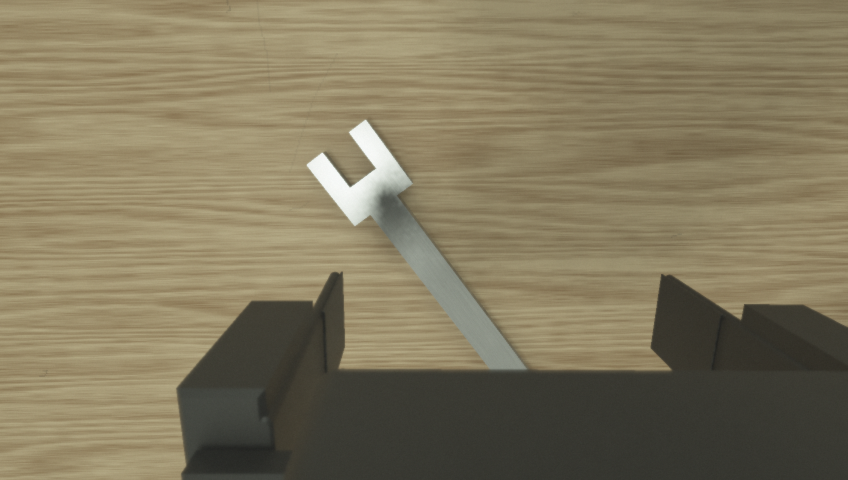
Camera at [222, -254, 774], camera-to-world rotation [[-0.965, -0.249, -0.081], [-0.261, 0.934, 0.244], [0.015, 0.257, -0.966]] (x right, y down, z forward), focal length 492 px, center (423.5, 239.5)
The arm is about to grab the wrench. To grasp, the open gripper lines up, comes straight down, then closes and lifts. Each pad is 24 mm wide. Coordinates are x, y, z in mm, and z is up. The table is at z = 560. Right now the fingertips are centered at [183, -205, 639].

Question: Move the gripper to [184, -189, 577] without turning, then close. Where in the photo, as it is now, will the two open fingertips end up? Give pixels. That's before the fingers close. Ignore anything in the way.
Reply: [355, 284] and [572, 286]

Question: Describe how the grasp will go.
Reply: The fingers miss it, and close on air.

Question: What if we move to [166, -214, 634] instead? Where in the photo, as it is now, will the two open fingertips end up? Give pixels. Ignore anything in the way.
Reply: [410, 289] and [712, 292]

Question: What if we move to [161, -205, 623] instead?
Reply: [418, 305] and [695, 308]

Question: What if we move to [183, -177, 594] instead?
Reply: [344, 327] and [576, 329]

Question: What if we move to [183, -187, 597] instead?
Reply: [349, 306] and [587, 308]
